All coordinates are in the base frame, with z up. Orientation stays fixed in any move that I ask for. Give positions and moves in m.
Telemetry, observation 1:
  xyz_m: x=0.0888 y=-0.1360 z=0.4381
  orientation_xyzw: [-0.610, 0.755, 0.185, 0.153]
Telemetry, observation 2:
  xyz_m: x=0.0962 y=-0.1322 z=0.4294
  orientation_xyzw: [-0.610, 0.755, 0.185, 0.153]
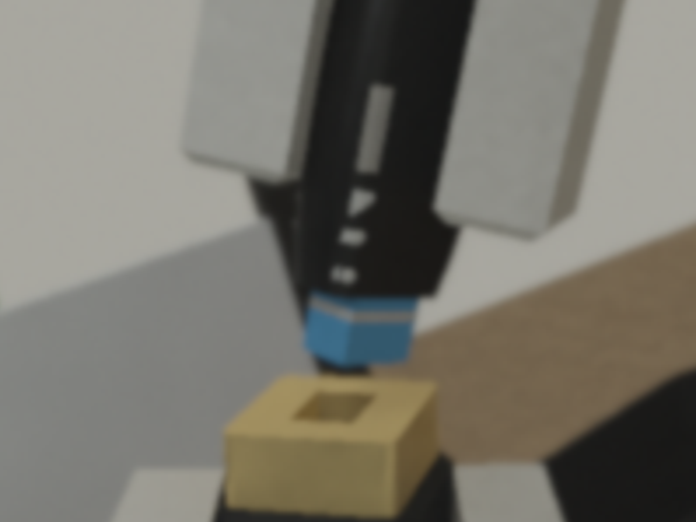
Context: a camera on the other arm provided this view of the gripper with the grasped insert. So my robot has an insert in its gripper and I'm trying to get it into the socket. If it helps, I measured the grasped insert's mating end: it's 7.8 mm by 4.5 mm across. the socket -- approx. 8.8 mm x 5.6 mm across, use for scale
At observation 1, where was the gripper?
x=0.0888 y=-0.1360 z=0.4381

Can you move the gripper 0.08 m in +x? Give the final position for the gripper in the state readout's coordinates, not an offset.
x=0.1762 y=-0.1322 z=0.4294
